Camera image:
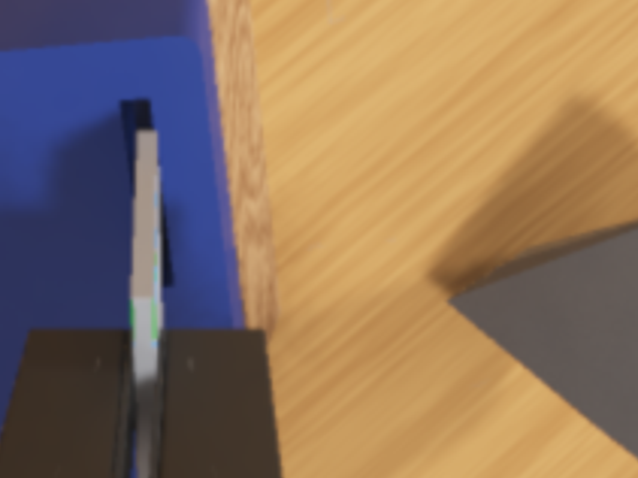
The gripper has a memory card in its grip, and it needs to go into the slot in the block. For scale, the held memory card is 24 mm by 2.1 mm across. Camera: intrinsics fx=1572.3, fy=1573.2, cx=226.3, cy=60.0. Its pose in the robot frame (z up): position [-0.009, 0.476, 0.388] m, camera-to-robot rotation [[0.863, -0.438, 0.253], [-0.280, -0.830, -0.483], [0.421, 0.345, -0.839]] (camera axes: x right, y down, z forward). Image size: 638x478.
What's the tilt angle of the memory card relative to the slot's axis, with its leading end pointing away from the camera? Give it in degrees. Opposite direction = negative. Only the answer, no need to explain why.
-1

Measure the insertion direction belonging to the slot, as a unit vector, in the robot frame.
[0.41, -0.09, -0.91]

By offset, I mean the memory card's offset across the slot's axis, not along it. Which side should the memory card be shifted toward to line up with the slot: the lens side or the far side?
the far side

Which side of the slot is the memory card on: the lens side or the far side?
the lens side

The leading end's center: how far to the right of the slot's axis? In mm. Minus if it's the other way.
0.5

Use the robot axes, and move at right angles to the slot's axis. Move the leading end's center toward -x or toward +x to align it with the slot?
-x

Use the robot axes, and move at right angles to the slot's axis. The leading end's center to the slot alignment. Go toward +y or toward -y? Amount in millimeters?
0.4 mm -y

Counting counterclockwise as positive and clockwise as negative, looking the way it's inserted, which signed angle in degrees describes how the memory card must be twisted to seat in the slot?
6°

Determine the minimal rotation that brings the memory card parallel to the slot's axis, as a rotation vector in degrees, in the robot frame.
[-1, -1, 0]

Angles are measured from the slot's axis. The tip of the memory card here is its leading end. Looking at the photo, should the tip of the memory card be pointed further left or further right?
It should be pointed further right.

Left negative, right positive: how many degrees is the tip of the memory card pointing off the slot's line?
-2°

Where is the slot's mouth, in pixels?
(147, 196)

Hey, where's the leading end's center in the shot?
(149, 224)

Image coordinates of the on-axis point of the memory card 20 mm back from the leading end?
(147, 329)

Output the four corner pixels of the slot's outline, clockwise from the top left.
(118, 100), (149, 97), (174, 286), (145, 288)

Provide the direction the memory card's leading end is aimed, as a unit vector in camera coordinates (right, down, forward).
[-0.03, -0.44, 0.90]

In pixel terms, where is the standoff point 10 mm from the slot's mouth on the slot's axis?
(143, 241)

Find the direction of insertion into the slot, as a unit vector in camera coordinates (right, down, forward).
[0.00, -0.42, 0.91]

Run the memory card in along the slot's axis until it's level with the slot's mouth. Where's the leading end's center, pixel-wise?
(152, 191)

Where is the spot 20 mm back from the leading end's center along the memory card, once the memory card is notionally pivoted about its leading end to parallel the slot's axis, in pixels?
(141, 326)
